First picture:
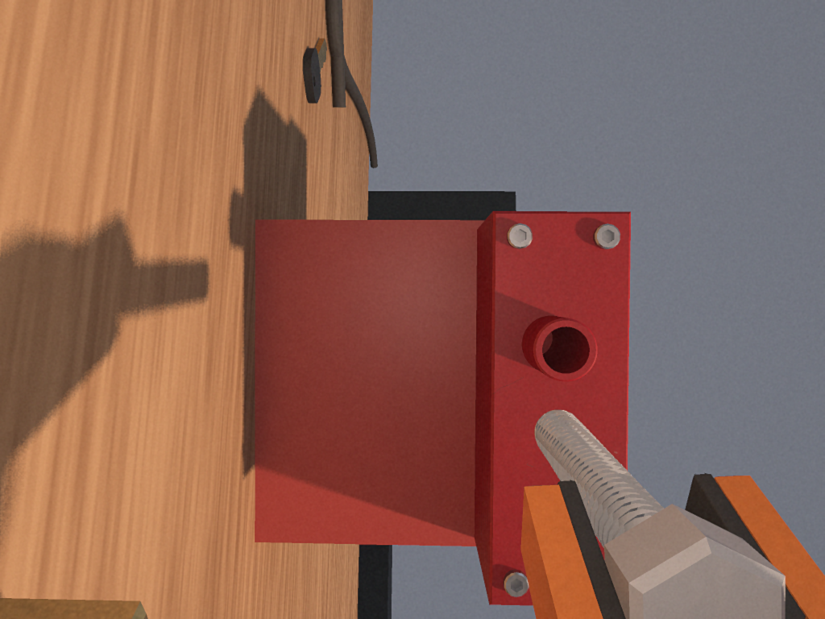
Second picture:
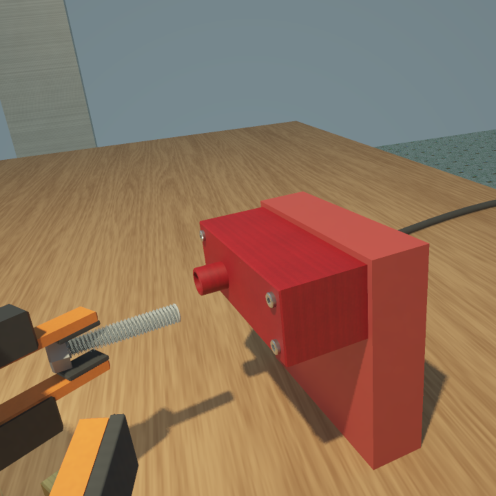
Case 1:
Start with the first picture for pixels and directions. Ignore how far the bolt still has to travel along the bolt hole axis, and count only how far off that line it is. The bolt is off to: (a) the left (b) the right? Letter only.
a

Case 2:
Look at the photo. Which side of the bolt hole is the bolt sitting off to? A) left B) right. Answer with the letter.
A

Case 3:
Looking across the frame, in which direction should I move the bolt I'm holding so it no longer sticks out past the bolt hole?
To the right.

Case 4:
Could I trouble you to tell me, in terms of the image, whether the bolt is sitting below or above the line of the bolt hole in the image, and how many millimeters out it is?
Below, 12 mm

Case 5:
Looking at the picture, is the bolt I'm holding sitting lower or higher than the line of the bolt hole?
lower

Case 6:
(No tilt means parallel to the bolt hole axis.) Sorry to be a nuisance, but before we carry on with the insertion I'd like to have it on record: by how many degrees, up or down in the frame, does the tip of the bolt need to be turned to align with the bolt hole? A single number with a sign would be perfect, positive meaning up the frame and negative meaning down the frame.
-4.1°

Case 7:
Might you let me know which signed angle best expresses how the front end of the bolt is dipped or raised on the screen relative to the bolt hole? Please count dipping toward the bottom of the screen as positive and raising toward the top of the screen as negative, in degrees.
-4.1°
